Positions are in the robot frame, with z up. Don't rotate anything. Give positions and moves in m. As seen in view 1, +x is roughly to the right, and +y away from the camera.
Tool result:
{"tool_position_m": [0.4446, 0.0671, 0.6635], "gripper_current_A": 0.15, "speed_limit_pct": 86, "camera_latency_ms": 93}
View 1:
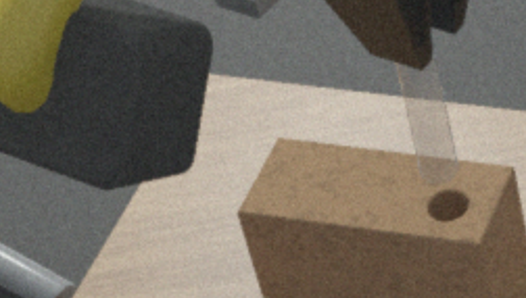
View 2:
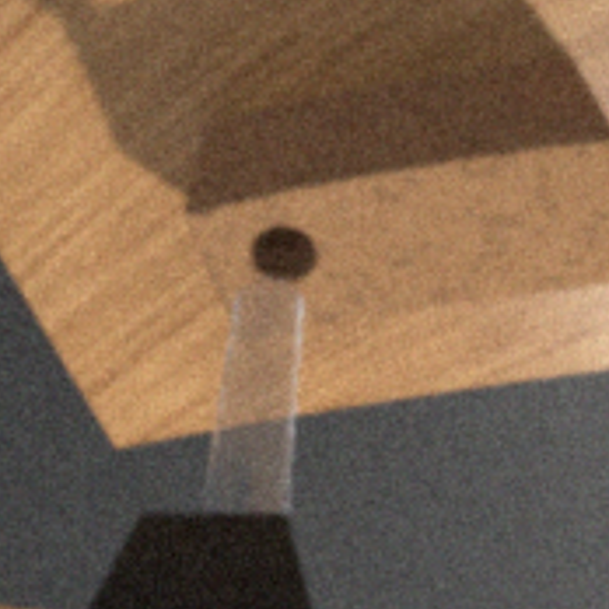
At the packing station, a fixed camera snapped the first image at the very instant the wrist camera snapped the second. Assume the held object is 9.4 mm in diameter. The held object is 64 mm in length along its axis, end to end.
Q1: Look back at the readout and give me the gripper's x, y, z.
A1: [0.4446, 0.0671, 0.6635]

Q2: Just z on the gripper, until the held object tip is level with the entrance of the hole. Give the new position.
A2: [0.4446, 0.0671, 0.6495]
